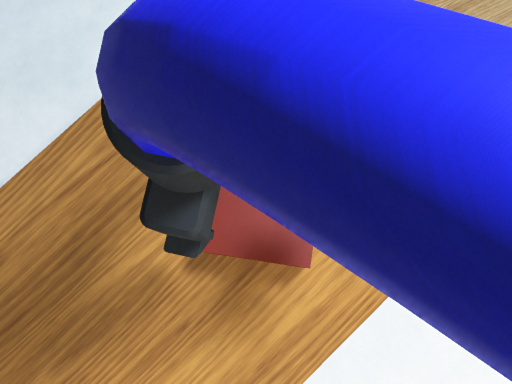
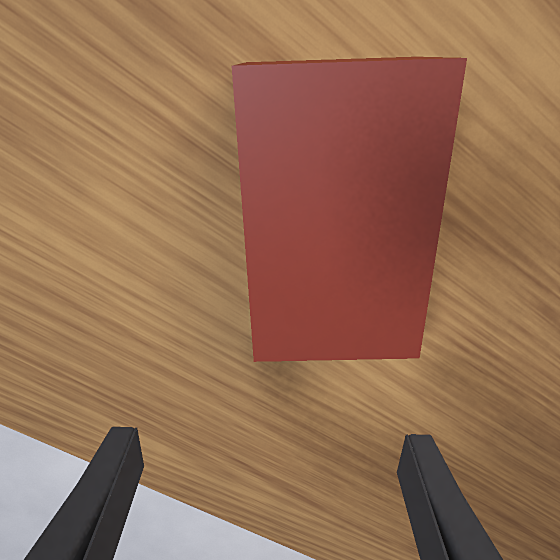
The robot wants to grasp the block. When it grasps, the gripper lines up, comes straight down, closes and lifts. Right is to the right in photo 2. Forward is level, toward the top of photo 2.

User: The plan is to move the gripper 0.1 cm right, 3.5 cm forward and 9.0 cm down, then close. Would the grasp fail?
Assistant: Yes

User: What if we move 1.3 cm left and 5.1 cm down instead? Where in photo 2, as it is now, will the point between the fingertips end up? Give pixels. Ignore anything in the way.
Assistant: [240, 337]

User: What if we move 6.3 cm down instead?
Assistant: [275, 321]

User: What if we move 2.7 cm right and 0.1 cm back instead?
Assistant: [370, 454]

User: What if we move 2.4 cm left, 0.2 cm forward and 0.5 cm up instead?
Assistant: [179, 460]

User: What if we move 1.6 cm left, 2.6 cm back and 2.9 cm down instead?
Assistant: [230, 434]

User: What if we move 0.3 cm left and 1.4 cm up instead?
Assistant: [259, 499]
